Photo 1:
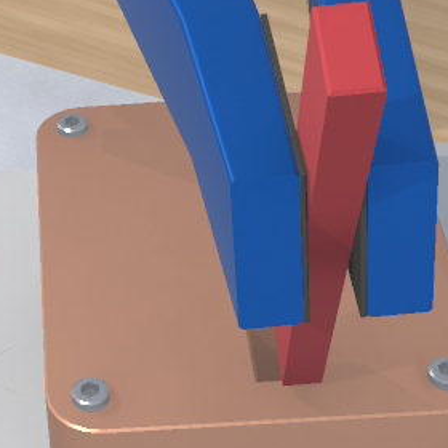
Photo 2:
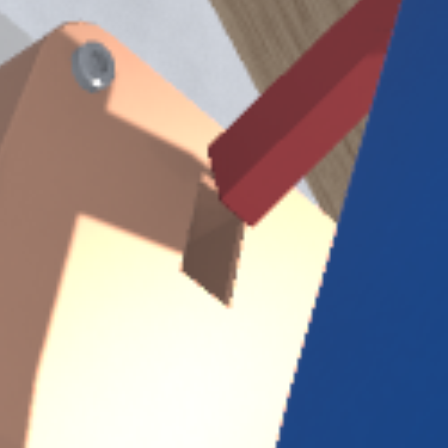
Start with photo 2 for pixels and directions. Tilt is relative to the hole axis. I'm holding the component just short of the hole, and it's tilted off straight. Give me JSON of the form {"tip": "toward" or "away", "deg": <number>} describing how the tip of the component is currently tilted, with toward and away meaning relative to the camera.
{"tip": "toward", "deg": 21.5}

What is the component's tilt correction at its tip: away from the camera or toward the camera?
The tip needs 21.5° away from the camera.

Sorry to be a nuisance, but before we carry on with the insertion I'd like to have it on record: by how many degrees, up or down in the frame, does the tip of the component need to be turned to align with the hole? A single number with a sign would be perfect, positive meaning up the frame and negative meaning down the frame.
+14.1°

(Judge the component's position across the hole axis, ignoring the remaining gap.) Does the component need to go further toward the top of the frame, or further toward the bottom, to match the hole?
Further toward the bottom

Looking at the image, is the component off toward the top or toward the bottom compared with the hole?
It's off toward the top of the image.

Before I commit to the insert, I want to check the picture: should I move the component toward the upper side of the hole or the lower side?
Move it toward the lower side in the picture.

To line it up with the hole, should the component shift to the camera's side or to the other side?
the camera's side

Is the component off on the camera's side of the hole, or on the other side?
the other side
